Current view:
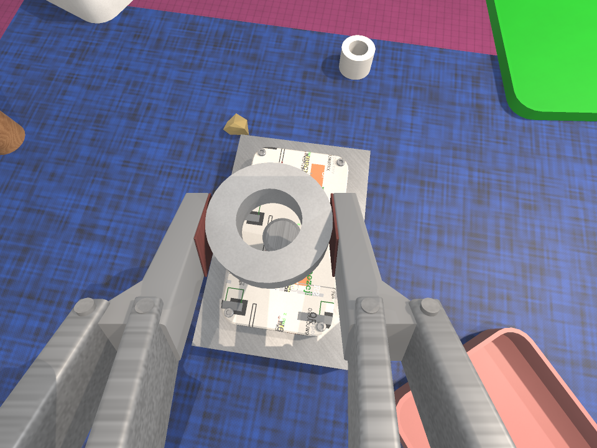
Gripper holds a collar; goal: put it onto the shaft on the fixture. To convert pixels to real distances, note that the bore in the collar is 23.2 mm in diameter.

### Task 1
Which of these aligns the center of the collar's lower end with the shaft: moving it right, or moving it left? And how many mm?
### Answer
3.7 mm right
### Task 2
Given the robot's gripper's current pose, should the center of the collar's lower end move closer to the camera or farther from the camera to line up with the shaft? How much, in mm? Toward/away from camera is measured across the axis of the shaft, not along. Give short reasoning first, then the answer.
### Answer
Leading end at [272, 230], shaft at [281, 235]
Gap along the axis ≈ 27.8 mm
Pushed straight on, it lands at [276, 249]
Its miss has a component of 12.6 px closer to the camera
Scale that way ≈ 2.06 px/mm
Offset = 12.6 / 2.06 = 6.1 mm
Answer: 6.1 mm farther
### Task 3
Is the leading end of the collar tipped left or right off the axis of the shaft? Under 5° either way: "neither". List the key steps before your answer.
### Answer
Leading end at [272, 230]
10 mm back along its center line: [269, 222]
If it were straight, that would be at [269, 222]
The difference has a component of 0.0 px left
At about 2.8 px/mm, that's 0.0 / 2.8 = 0.0 mm
Its upper end leans asin(0.0 / 10) = 0° that way
Answer: neither
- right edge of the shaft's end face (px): [297, 232]
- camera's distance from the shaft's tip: 16.0 cm
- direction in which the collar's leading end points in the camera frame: [0.00, 0.33, 0.95]
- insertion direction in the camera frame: [0.00, 0.33, 0.95]
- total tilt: 0°
